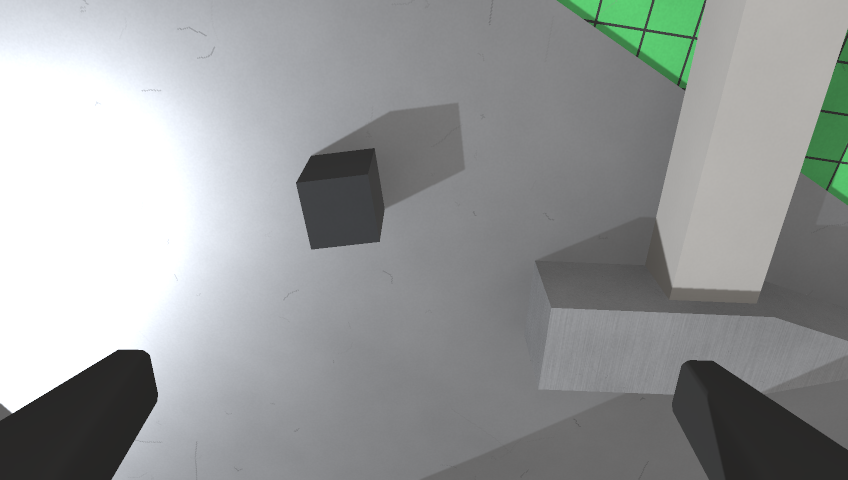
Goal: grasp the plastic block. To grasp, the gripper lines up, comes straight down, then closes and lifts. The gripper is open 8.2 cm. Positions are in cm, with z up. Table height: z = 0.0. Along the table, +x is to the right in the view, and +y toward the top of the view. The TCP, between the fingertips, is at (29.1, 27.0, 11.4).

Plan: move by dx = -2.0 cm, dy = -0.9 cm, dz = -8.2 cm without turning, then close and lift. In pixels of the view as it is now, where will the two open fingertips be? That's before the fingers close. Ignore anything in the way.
(205, 217) and (493, 223)

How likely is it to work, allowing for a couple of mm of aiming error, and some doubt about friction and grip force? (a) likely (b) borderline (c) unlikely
c

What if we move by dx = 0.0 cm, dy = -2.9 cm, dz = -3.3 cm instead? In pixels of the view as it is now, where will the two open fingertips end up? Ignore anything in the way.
(237, 388) and (599, 395)
